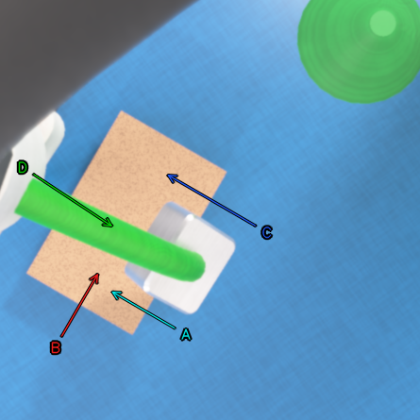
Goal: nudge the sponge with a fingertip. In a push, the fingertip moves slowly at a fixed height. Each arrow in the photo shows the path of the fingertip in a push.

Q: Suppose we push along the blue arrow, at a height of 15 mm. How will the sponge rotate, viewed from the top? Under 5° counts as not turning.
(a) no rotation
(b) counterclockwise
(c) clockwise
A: b
